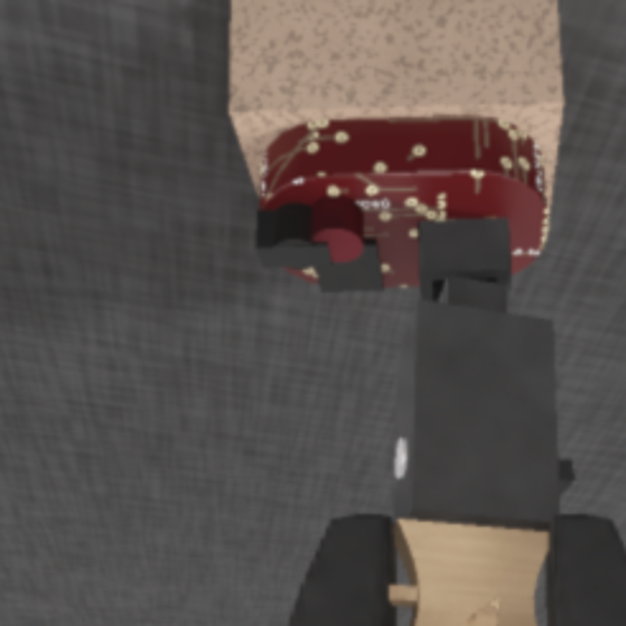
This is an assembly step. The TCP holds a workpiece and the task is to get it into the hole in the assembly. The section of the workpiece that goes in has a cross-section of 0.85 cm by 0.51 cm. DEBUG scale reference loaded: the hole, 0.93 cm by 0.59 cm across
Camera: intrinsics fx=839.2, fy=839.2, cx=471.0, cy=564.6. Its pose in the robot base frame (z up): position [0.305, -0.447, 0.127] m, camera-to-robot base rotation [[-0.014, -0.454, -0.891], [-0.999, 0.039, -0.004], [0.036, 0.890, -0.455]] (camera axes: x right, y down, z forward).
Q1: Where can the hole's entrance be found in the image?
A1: (465, 291)

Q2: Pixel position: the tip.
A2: (472, 290)

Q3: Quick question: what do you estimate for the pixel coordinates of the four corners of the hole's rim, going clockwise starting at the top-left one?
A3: (432, 280), (498, 278), (497, 302), (434, 304)

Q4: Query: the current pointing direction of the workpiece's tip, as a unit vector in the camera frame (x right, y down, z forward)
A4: [0.00, -0.96, 0.28]

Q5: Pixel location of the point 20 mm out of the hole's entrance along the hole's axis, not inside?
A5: (470, 416)

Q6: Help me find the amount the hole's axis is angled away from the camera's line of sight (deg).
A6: 55.3

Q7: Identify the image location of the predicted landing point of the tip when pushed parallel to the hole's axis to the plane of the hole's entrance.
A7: (472, 277)

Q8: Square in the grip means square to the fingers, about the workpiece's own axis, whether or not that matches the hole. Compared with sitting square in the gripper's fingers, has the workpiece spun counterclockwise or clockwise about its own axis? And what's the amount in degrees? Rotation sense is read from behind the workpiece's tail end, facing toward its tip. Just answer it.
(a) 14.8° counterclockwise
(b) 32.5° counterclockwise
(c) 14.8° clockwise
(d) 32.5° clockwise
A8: c

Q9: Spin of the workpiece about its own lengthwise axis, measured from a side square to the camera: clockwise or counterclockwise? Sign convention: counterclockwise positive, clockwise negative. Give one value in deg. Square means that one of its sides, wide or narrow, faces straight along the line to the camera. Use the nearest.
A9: -14.9

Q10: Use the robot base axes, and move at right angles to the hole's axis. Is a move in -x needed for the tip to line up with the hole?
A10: Yes

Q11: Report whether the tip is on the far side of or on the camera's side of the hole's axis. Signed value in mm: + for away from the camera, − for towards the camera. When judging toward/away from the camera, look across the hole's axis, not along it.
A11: -3

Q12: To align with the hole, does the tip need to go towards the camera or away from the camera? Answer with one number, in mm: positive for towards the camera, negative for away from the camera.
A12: -3

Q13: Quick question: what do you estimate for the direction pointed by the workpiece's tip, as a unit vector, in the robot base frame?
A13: [0.18, -0.04, -0.98]

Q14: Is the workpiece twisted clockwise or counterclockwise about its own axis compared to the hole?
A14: Clockwise

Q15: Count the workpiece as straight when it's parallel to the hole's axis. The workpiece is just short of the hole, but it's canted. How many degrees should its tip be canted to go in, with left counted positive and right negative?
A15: +2.1°

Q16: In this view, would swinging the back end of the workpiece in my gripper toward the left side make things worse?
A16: Yes

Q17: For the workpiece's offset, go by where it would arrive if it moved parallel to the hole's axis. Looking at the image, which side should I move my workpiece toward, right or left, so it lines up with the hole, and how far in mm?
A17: Left, 1 mm

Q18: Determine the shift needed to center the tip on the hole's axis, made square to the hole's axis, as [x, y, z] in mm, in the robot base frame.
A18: [-3.3, 1.0, -0.6]
